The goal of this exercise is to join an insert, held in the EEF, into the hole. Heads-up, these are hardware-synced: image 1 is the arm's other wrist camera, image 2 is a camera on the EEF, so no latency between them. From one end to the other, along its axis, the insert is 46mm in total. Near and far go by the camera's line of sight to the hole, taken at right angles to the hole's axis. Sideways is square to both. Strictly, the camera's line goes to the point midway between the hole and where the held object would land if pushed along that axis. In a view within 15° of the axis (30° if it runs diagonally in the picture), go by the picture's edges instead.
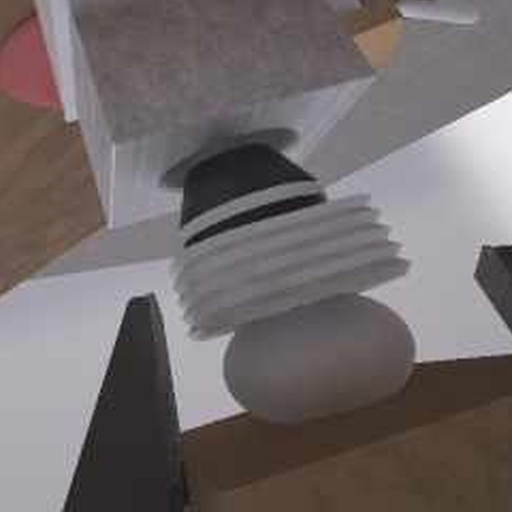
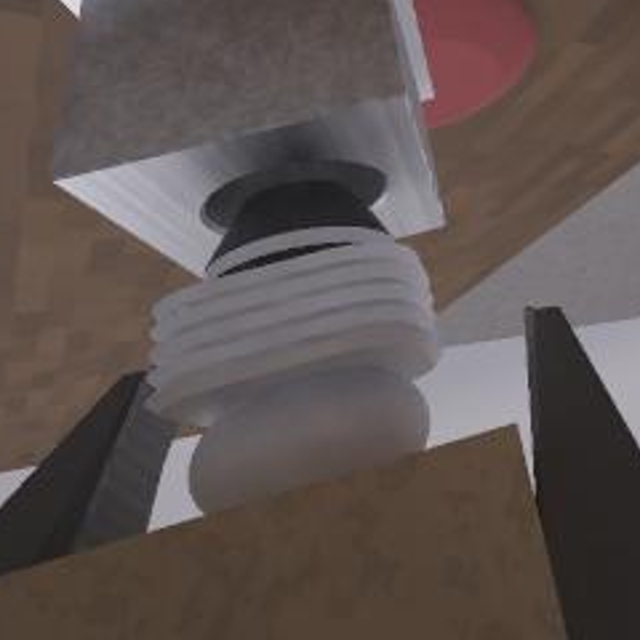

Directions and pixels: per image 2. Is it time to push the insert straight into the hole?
Yes. It's lined up and straight, so slide it straight in.

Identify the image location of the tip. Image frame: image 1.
(228, 164)

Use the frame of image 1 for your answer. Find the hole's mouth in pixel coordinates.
(228, 163)

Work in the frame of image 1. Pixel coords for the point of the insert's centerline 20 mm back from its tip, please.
(288, 298)

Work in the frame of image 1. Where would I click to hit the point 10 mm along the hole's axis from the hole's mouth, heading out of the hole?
(256, 225)

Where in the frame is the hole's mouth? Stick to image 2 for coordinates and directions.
(299, 203)

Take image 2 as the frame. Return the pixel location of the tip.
(299, 205)

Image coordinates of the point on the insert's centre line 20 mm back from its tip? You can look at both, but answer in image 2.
(310, 373)

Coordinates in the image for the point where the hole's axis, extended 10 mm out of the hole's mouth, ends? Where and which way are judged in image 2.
(305, 281)

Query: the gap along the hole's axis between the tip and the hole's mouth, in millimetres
0.2 mm

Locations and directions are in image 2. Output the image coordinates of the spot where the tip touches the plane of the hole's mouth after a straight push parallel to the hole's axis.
(299, 204)

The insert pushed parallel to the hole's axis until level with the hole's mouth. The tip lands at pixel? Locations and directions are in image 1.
(227, 163)

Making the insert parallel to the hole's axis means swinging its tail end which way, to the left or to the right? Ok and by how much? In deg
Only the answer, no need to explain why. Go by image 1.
0°
